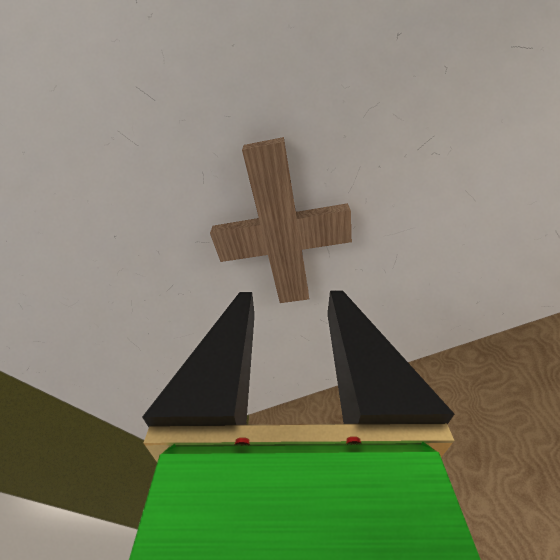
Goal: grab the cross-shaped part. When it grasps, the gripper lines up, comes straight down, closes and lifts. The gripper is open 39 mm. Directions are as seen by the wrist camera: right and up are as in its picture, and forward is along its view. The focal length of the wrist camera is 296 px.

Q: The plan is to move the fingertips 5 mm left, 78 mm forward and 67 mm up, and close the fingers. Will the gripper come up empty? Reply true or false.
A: true

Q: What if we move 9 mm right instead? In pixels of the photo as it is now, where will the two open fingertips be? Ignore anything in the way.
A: [270, 303] and [346, 302]

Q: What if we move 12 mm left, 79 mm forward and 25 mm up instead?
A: [247, 263] and [296, 262]
